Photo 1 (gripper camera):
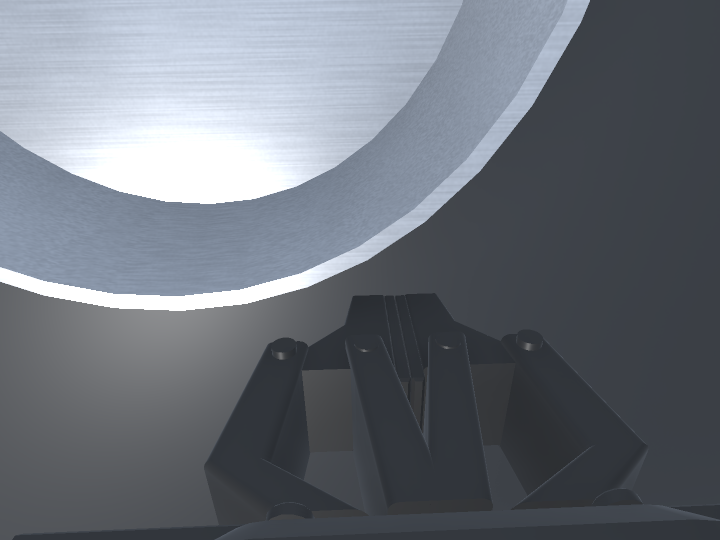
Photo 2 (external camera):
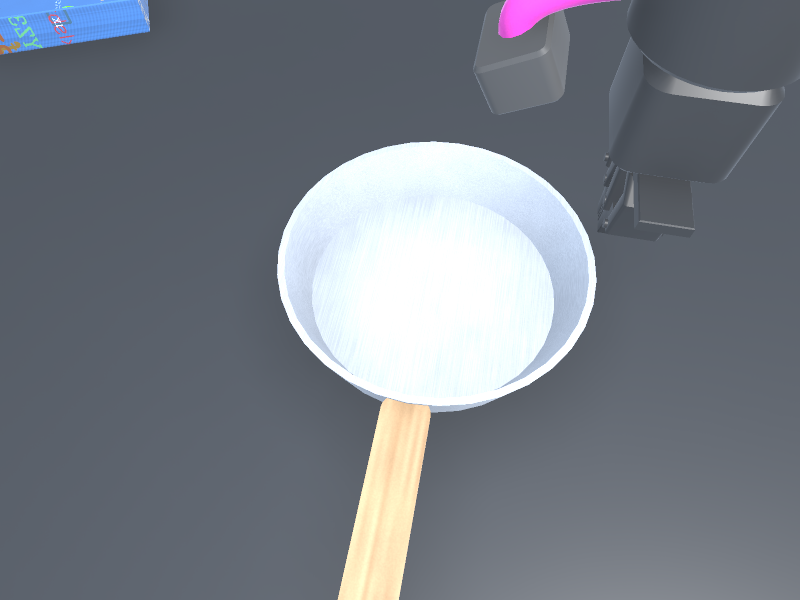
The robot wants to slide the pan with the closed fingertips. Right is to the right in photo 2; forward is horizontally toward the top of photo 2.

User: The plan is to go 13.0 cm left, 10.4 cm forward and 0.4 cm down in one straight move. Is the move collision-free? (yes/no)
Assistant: no
